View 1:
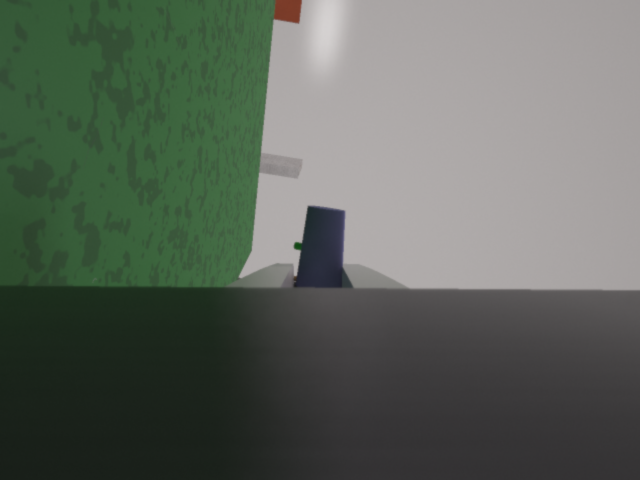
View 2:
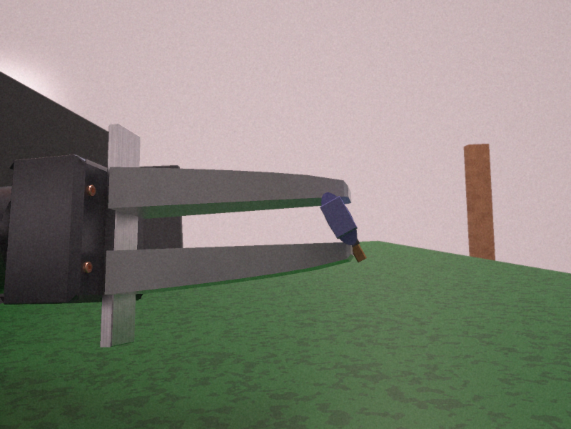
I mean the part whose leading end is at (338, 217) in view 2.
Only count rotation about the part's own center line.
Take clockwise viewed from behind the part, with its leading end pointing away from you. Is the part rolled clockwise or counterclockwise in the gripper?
clockwise
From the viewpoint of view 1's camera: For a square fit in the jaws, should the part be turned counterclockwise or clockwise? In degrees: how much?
counterclockwise, 27 deg
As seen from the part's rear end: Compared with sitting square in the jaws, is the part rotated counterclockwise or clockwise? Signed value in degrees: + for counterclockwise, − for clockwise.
-27
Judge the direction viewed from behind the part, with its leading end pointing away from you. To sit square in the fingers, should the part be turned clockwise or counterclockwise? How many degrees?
counterclockwise, 27 deg
